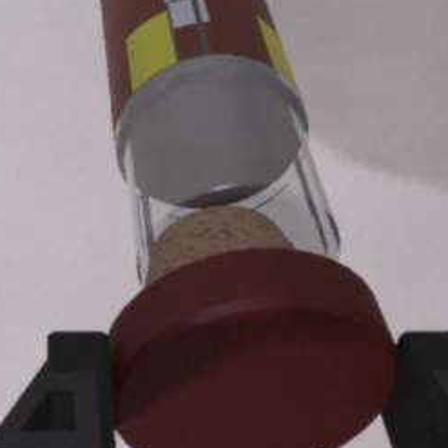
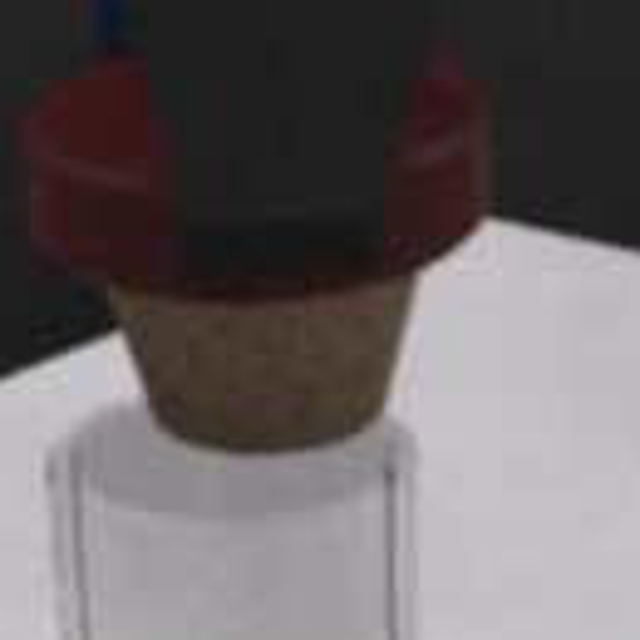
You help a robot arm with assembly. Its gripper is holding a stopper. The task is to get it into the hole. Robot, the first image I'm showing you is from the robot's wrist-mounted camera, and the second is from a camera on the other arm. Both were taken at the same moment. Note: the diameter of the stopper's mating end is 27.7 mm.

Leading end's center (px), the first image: (215, 255)
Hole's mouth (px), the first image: (237, 262)
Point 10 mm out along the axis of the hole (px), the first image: (248, 308)
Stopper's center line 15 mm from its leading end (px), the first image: (235, 329)
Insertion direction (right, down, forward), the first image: [0.00, -0.66, 0.75]
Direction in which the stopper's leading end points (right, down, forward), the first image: [-0.05, -0.67, 0.74]
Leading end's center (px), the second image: (268, 402)
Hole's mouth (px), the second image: (230, 450)
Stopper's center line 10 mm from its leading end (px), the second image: (263, 298)
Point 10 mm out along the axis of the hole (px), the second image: (226, 343)
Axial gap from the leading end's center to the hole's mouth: 2.5 mm
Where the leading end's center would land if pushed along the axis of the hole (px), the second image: (269, 428)
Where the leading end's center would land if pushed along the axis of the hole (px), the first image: (213, 245)
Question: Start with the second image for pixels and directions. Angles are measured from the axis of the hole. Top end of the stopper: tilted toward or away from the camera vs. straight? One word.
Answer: toward
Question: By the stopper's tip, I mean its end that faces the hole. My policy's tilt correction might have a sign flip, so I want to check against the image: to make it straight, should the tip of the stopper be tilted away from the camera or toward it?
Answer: The tip should be tilted toward the camera.
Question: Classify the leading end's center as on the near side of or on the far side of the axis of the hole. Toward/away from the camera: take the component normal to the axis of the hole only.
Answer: Far side
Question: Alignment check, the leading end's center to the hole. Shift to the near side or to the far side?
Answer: Near side
